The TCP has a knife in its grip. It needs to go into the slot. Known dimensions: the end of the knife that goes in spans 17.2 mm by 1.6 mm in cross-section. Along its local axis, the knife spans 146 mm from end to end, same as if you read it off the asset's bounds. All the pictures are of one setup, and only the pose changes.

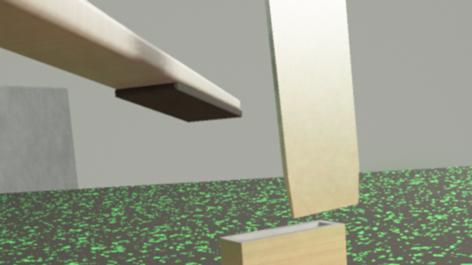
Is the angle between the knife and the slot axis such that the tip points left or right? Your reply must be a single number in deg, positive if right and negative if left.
3

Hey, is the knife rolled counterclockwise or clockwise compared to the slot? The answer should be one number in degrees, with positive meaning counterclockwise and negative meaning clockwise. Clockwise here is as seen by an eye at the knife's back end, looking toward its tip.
0

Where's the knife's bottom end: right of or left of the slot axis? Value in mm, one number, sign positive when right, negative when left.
8

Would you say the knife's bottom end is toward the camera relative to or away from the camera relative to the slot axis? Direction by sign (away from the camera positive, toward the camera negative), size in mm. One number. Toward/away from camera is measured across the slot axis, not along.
6
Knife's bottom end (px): (326, 210)

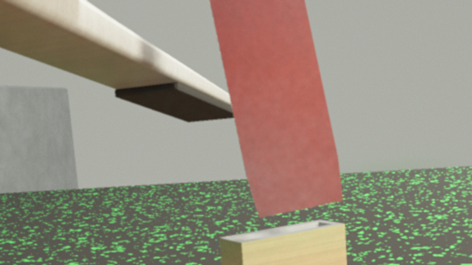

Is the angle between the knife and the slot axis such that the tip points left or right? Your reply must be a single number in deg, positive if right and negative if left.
9

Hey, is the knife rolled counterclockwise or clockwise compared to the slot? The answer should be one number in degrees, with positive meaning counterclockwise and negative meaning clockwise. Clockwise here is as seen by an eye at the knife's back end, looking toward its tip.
-29

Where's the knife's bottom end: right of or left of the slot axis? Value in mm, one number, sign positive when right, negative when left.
3

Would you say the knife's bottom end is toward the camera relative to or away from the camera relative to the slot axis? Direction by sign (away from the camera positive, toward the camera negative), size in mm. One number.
-2
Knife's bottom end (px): (301, 209)

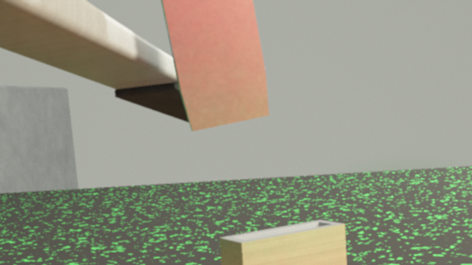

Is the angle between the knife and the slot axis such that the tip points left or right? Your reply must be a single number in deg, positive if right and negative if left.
7

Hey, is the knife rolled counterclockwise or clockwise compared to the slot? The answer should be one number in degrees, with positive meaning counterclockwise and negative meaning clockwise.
-15

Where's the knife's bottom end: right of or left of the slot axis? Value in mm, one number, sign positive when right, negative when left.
-9

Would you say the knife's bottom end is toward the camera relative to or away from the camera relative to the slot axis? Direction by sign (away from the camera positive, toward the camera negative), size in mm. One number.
9
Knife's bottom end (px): (230, 123)

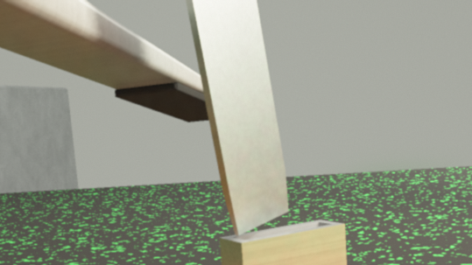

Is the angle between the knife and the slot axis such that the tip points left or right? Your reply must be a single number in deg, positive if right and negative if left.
6

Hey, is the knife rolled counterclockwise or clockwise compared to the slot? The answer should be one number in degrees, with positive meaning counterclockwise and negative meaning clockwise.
19

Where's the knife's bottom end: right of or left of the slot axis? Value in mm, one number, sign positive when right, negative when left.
-4

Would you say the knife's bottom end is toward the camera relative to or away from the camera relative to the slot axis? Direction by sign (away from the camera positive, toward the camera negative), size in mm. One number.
1
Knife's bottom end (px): (263, 223)

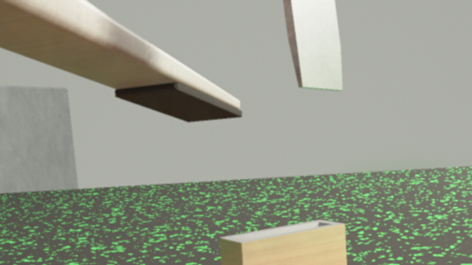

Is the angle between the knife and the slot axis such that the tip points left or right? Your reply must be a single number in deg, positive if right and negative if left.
5

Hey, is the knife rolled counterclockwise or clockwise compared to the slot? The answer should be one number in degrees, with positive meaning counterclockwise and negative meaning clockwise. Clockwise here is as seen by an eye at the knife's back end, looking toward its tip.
26

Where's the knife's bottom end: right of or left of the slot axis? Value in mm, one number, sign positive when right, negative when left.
8

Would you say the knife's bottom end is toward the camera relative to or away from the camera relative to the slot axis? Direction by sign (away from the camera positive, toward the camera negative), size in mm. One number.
-5
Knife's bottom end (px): (321, 89)

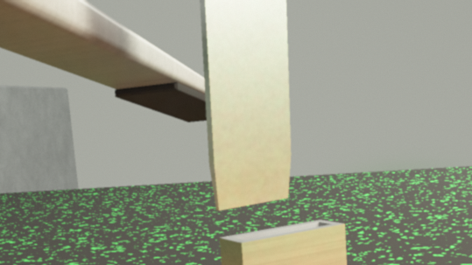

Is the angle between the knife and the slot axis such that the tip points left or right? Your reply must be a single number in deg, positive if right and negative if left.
-1

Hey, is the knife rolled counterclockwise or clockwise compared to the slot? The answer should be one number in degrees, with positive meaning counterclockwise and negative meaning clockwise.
5

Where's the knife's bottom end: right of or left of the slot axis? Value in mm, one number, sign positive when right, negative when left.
-5

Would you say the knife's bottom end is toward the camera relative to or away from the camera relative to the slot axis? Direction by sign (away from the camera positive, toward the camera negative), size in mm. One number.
-5
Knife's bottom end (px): (253, 203)
